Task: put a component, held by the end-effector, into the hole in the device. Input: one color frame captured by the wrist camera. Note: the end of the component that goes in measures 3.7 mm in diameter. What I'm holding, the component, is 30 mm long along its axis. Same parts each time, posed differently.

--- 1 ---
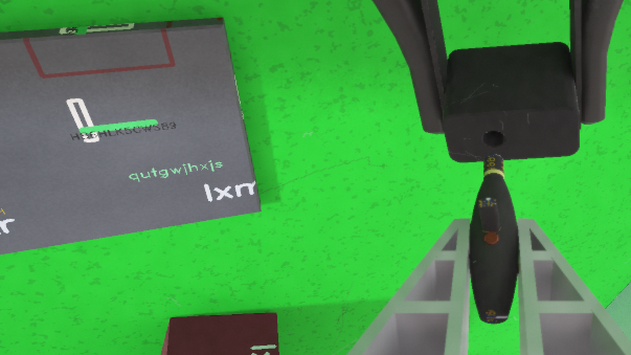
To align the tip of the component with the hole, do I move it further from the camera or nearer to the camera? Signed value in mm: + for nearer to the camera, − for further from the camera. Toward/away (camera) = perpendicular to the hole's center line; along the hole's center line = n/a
0.0

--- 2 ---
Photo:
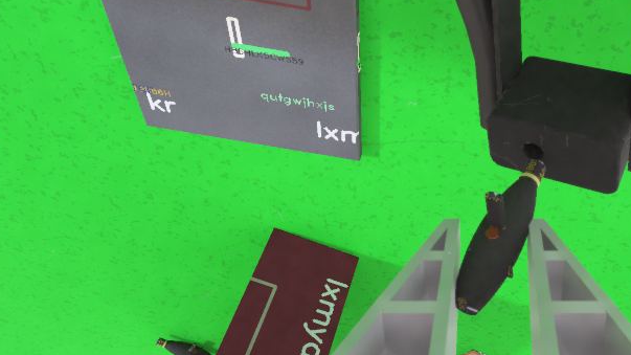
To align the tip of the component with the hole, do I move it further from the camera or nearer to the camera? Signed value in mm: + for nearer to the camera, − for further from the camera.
0.0

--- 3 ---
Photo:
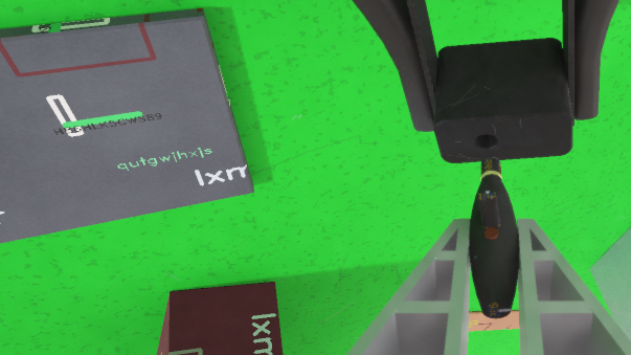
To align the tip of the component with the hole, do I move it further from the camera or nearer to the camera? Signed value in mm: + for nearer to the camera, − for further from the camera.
1.3

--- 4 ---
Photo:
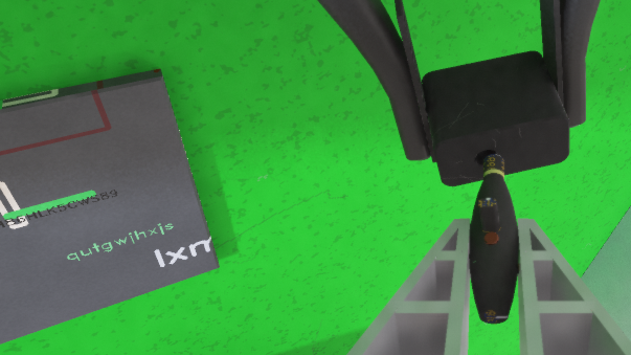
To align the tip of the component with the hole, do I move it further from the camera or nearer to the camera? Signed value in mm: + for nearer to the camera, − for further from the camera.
-1.3

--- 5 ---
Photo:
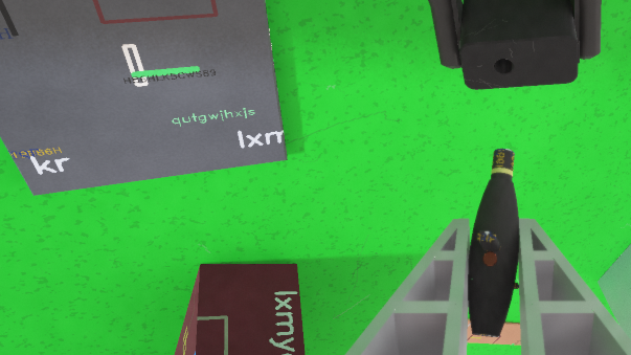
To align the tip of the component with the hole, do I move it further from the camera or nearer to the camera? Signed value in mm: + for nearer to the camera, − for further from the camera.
-5.6

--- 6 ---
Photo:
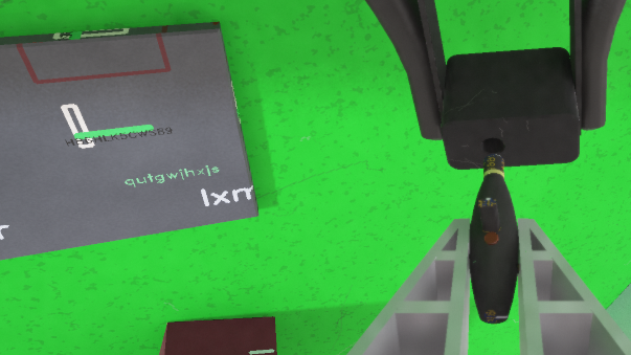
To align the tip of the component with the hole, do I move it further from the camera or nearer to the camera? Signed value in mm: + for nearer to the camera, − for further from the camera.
0.0

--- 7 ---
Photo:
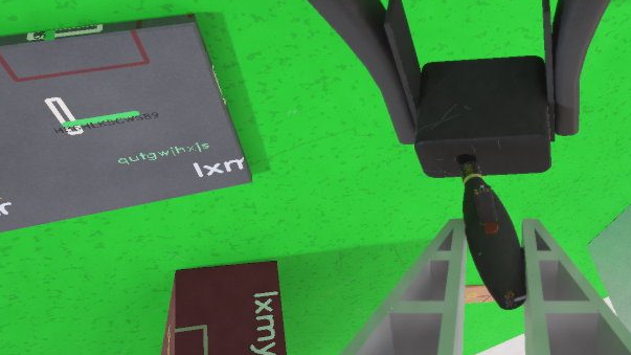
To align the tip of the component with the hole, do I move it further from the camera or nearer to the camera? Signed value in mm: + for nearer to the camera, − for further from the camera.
-2.3

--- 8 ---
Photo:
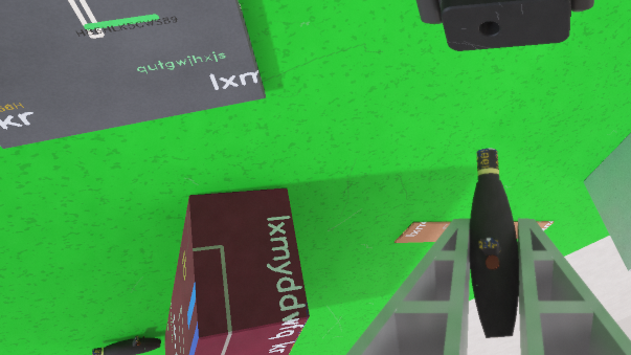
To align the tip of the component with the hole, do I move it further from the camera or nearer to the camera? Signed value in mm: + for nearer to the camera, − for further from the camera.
0.2
